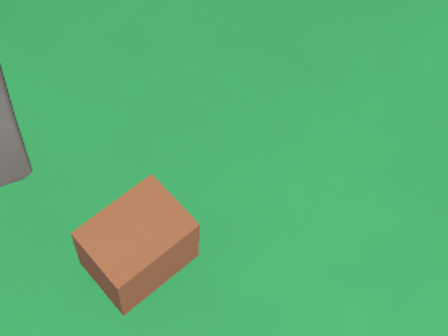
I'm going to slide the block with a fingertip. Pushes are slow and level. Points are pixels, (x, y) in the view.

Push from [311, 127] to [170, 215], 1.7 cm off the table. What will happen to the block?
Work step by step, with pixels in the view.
In the view, it goes mostly left.
The center of mass is at [137, 244]. Projected to the push's height, it's at [136, 236].
The push's line passes through the center of mass.
Pushing left, through the center of mass, slides it with almost no turn.
Answer: It slides along with almost no turn.
